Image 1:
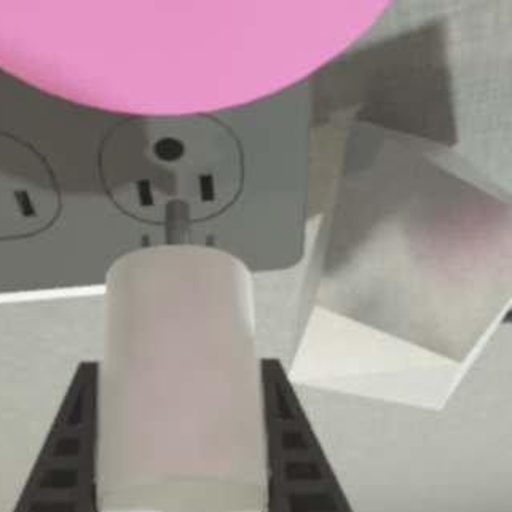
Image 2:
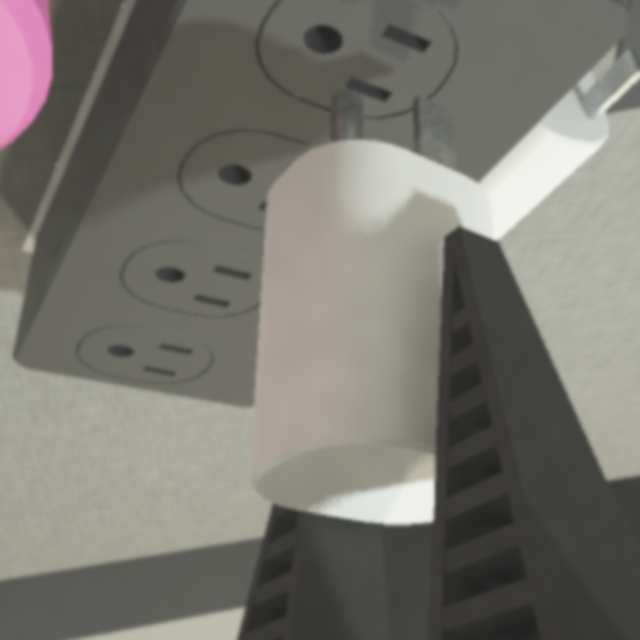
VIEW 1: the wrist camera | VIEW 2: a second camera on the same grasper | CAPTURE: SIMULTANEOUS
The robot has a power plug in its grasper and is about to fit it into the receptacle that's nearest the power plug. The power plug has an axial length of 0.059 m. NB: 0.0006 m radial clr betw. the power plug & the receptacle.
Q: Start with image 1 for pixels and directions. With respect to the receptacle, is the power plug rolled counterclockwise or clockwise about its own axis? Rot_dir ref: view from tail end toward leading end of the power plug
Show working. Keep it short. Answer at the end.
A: Across its leading end, its midline runs from (141, 227) to (214, 227)
Matched to the receptacle, that would run from (141, 229) to (213, 224)
So it's rolled about 6° clockwise
Answer: Clockwise

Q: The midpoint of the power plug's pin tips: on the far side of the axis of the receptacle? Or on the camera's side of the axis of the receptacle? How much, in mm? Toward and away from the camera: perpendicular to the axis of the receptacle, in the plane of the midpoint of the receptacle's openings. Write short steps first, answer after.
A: Image 1: leading end at (177, 227), receptacle at (172, 172)
Image 2: leading end at (380, 114), receptacle at (358, 53)
Let g be the gap along the axis, d the offset away from image 1's camera, and s the offset to the right in image 1
s ≈ 0.5 mm
In image 1 it looks 10.3 mm out along the axis: 0.7 g + 0.71 d = 10.3
In image 2 it looks 3.3 mm across the axis (right is positive): 0.85 d + 0.53 s = 3.3
Solving: g = 11.1 mm, d = 3.6 mm
Answer: 3.6 mm to the far side

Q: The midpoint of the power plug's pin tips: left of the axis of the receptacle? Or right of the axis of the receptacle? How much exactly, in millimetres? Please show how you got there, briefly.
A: Leading end at (177, 227), receptacle at (172, 172)
Gap along the axis ≈ 11.0 mm
Pushed straight in, it lands at (175, 185)
Its miss has a component of 2.3 px right
Scale that way ≈ 5.01 px/mm
Offset = 2.3 / 5.01 = 0.5 mm
Answer: 0.5 mm right

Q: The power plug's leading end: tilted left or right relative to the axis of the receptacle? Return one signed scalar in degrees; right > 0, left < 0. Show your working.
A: Leading end at (177, 227)
50 mm back along its center line: (182, 463)
If it were straight, that would be at (188, 463)
The difference has a component of 6.2 px left
At about 6.19 px/mm, that's 6.2 / 6.19 = 1.0 mm
Its tail end leans asin(1.0 / 50) = 1° that way, so its leading end points right
Answer: +1
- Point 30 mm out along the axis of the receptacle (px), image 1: (178, 295)
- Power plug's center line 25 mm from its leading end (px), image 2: (382, 252)
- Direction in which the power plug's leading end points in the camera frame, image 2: [-0.06, -0.87, 0.49]
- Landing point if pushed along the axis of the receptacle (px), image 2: (379, 61)

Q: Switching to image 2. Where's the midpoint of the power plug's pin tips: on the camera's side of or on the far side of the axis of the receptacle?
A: Far side

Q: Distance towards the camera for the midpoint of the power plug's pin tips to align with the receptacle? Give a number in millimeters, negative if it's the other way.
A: +1.6

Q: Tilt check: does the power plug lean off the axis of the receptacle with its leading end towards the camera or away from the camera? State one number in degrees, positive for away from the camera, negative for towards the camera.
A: -1

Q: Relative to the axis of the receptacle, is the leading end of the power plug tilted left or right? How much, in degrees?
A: 1° right

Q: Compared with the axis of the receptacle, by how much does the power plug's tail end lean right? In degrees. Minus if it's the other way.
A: -1

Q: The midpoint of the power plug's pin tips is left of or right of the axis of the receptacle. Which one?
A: Right

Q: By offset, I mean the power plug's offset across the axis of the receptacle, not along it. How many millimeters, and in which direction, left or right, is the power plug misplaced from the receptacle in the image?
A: 3.3 mm, right
